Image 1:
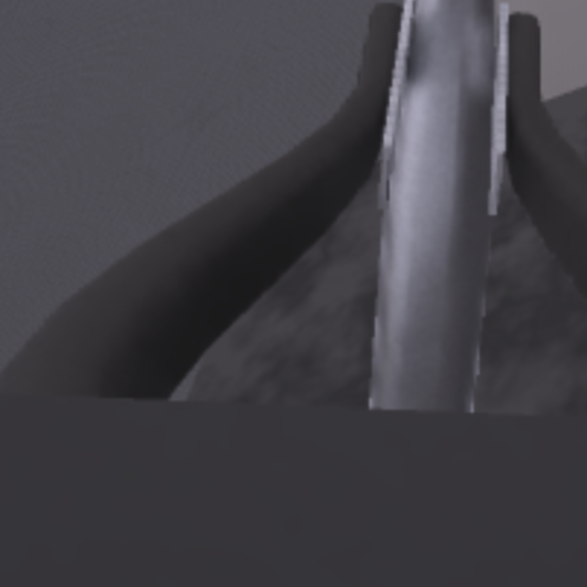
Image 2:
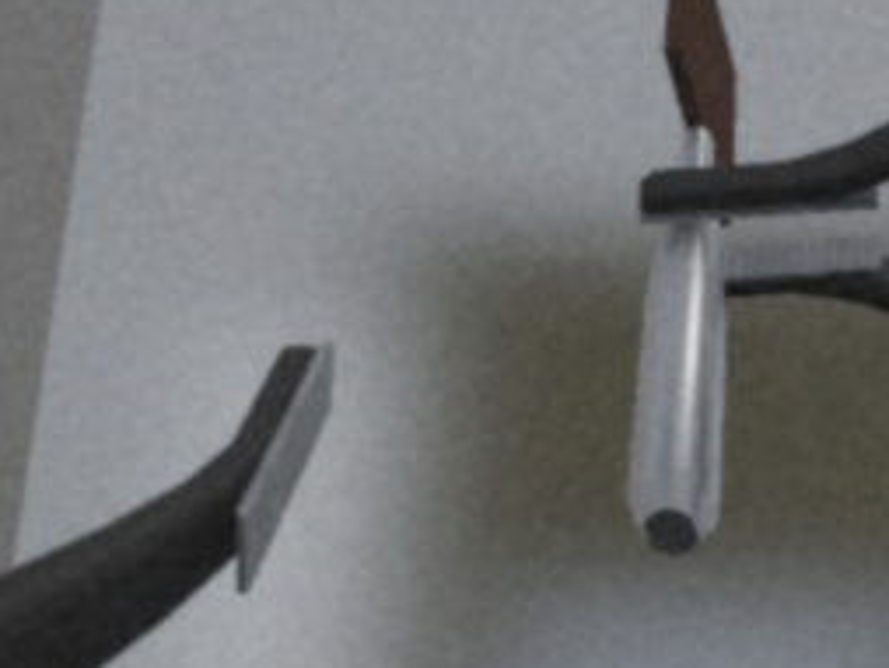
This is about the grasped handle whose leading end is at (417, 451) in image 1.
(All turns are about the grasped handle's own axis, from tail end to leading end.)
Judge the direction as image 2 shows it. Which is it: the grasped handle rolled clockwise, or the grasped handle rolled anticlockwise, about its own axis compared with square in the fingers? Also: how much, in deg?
Anticlockwise, 7°
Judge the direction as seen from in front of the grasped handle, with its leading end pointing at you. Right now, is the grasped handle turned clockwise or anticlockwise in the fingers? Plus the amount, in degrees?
Anticlockwise, 7°
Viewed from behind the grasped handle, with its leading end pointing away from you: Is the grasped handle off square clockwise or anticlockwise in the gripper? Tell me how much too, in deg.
Clockwise, 7°
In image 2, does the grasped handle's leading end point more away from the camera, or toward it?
Toward
